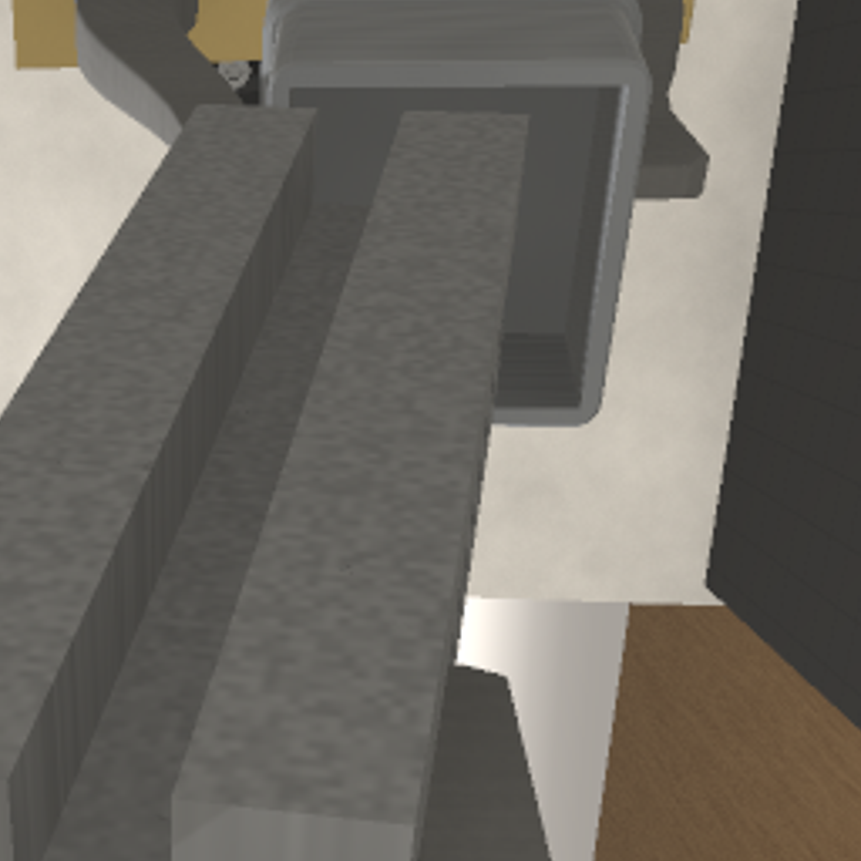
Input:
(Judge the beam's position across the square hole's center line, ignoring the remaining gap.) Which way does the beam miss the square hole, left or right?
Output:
left
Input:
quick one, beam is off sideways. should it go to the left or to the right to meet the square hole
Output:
to the right
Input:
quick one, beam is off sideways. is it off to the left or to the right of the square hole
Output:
to the left
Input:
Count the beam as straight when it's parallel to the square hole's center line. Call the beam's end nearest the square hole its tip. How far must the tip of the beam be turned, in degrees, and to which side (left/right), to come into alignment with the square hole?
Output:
6 degrees, left
